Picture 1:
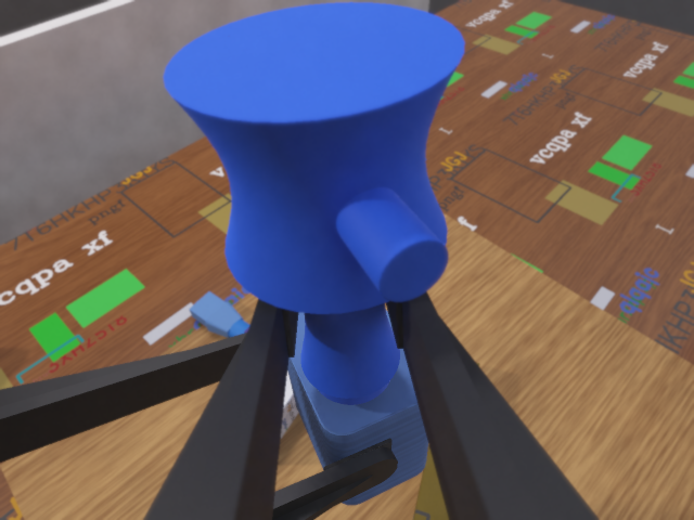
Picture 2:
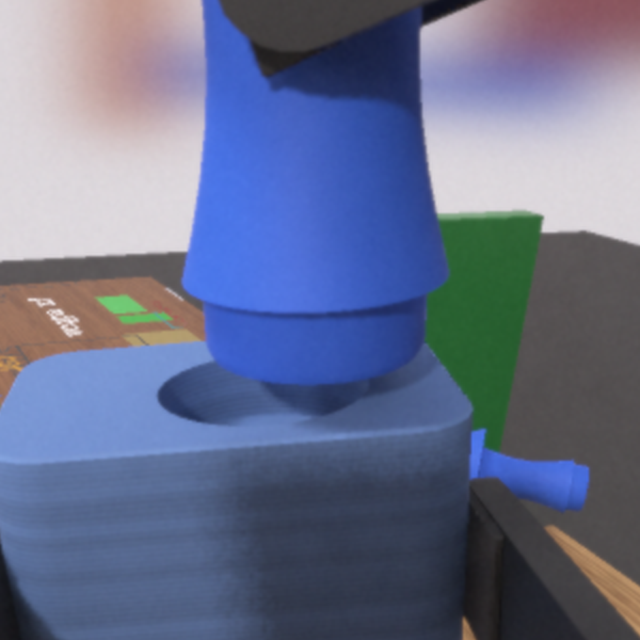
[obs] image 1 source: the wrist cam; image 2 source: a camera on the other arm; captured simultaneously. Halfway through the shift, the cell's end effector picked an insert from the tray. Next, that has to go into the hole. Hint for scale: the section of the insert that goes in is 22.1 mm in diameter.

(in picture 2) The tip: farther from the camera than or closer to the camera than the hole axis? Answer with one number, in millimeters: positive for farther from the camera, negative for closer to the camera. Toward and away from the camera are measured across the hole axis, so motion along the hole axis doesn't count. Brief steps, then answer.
Picture 2: tip at [314, 347], hole at [262, 386]
Picture 1: tip at [352, 370], hole at [350, 362]
Let g be the gap along the axis, d the offset away from picture 2's camera, and s the offset to the right in picture 2
s ≈ 5.6 mm
In picture 2 it looks 3.6 mm out along the axis: 0.94 g + 0.33 d - 0.01 s = 3.6
In picture 1 it looks 0.4 mm across the axis (right is positive): 0.96 d + 0.28 s = 0.4
Solving: g = 4.3 mm, d = -1.2 mm
=> -1.2
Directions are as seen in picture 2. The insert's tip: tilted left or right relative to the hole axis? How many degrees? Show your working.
Tip at [314, 347]
20 mm back along its center line: [312, 139]
If it were straight, that would be at [307, 139]
The difference has a component of 4.7 px right
At about 10.87 px/mm, that's 4.7 / 10.87 = 0.4 mm
Its tail end leans asin(0.4 / 20) = 1° that way, so its tip points left
=> 1° left
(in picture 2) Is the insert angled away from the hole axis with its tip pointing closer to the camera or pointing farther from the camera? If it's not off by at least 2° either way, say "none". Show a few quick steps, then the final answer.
Tip at [314, 347]
20 mm back along its center line: [312, 139]
If it were straight, that would be at [307, 139]
The difference has a component of 0.6 px closer to the camera
At about 1.19 px/mm, that's 0.6 / 1.19 = 0.5 mm
Its tail end leans asin(0.5 / 20) = 1° that way, so its tip points farther from the camera
=> none
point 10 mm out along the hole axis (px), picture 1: [348, 340]
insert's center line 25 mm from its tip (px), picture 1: [344, 310]
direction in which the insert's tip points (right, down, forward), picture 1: [0.09, 0.71, 0.70]
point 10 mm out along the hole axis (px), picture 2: [256, 292]
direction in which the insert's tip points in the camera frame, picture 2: [0.06, 0.88, 0.47]
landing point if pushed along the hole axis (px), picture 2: [315, 387]
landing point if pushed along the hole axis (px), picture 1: [352, 379]
